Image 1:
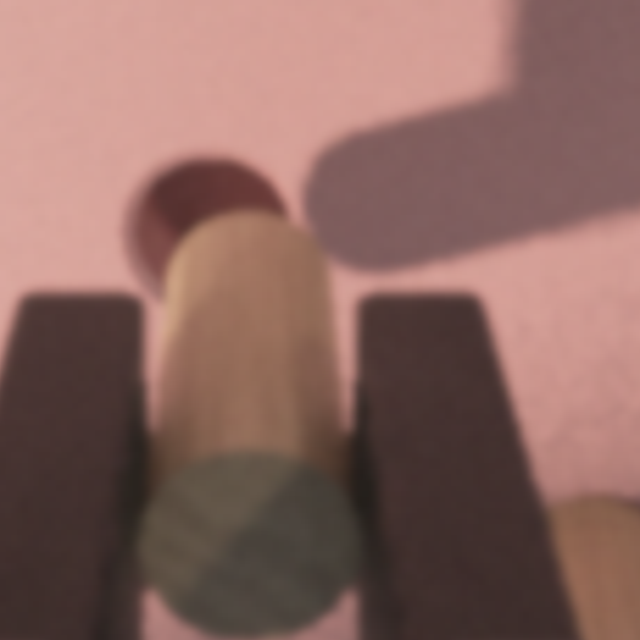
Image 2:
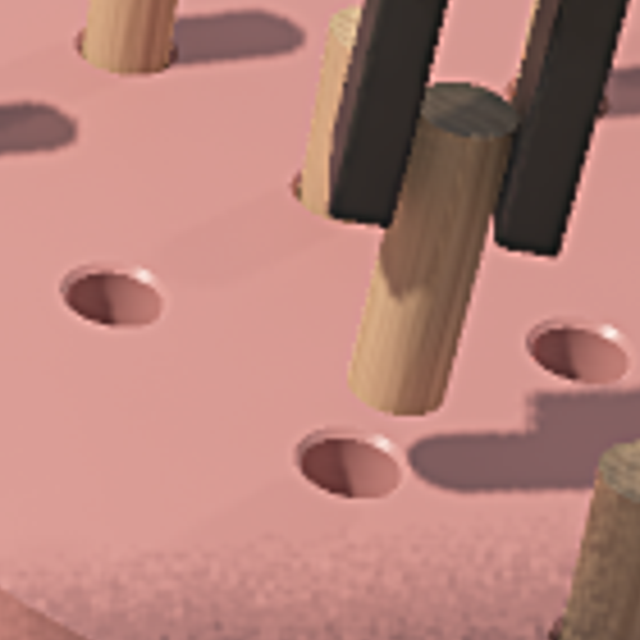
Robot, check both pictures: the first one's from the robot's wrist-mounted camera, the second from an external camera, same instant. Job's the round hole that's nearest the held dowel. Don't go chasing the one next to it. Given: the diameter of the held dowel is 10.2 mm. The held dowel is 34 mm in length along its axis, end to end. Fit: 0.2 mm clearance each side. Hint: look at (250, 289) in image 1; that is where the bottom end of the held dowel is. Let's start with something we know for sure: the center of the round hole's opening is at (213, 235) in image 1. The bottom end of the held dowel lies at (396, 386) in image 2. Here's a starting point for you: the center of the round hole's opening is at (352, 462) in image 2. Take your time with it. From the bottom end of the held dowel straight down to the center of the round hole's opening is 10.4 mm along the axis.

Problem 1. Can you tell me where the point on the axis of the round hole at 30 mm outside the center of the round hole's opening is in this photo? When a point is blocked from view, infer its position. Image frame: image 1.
(178, 420)

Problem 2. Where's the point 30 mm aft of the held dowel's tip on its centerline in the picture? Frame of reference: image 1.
(250, 505)

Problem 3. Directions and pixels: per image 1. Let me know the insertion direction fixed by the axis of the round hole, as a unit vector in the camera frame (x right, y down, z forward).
[0.04, -0.39, 0.92]

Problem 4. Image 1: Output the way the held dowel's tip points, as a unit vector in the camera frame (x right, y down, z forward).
[0.00, -0.39, 0.92]

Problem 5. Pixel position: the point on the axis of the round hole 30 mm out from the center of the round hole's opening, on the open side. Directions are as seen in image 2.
(398, 227)

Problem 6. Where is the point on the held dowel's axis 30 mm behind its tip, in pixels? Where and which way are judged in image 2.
(457, 146)

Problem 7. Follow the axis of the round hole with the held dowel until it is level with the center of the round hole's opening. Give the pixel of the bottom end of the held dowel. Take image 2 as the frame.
(380, 466)

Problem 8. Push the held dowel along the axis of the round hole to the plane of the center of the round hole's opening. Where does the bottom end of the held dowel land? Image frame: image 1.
(257, 235)

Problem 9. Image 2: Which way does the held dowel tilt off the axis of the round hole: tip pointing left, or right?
Left

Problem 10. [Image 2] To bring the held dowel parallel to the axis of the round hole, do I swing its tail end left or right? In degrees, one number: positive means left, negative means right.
3

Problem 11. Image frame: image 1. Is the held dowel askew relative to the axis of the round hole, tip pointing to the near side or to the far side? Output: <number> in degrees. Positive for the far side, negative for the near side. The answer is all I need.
1

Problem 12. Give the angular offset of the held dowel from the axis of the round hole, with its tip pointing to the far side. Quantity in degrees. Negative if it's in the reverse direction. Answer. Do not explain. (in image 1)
1
